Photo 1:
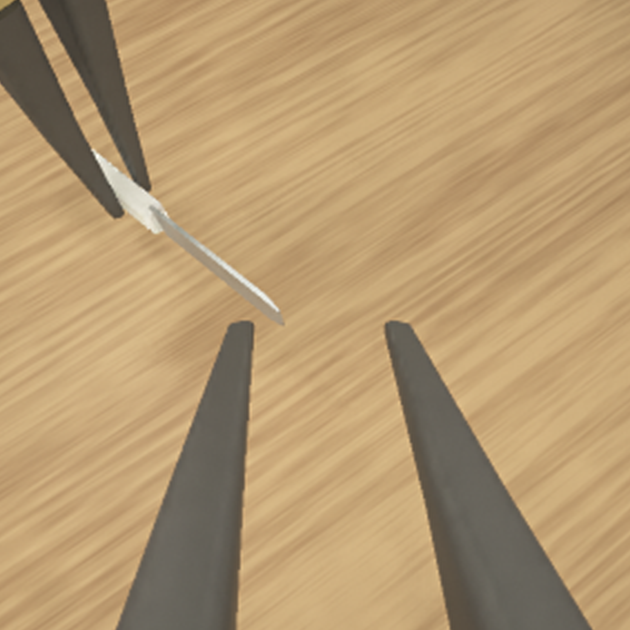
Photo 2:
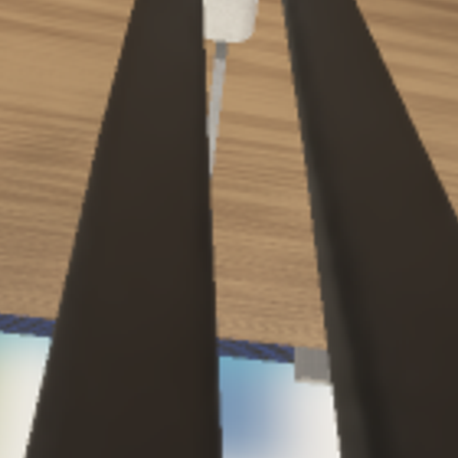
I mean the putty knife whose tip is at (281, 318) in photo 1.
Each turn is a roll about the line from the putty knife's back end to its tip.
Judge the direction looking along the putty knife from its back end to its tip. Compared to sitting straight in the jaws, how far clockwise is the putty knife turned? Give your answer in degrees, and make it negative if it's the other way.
6.8
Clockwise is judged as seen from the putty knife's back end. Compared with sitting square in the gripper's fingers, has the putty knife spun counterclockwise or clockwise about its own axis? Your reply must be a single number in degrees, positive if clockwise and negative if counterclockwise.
6.8
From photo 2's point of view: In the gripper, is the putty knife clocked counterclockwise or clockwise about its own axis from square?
Clockwise
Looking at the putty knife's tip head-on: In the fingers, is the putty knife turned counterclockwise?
Yes
